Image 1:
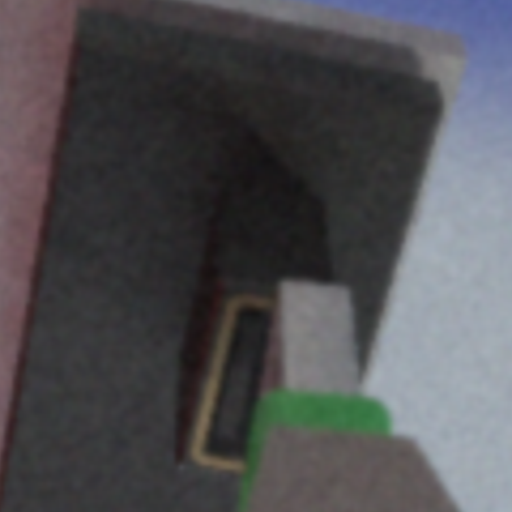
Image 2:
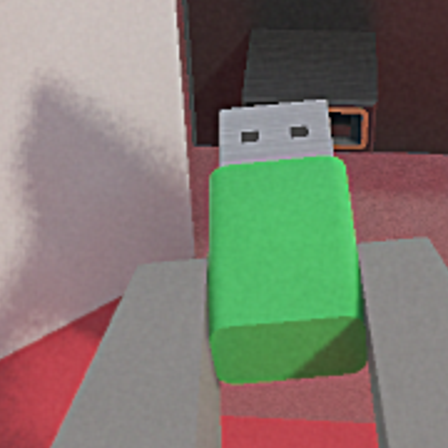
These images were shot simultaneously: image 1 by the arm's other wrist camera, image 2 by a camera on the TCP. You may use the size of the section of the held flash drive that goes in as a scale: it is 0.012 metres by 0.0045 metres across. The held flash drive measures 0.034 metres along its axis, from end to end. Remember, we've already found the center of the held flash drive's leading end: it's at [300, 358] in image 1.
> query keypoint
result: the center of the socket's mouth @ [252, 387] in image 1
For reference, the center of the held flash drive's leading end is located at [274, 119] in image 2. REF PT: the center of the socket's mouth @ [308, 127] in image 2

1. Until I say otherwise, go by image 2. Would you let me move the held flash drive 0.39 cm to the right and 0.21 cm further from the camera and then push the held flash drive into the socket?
Not yet. Tilt the held flash drive's tail end 5° to the left, pivoting on its leading end. Turn it 5° clockwise, as seen from its tail end. Then make that move, and guide it straight in.
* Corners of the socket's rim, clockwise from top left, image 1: [237, 302], [308, 315], [266, 467], [199, 455]
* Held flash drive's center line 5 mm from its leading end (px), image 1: [304, 406]
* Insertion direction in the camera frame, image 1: [-0.01, -0.59, 0.81]
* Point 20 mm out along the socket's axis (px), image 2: [301, 250]
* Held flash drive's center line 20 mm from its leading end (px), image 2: [282, 240]
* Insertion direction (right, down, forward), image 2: [0.08, -0.69, 0.72]
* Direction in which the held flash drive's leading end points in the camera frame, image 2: [-0.02, -0.67, 0.74]
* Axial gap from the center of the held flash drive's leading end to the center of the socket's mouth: 0.16 cm
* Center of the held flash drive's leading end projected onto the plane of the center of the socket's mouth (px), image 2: [275, 110]
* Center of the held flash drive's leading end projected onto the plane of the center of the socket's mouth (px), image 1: [299, 345]
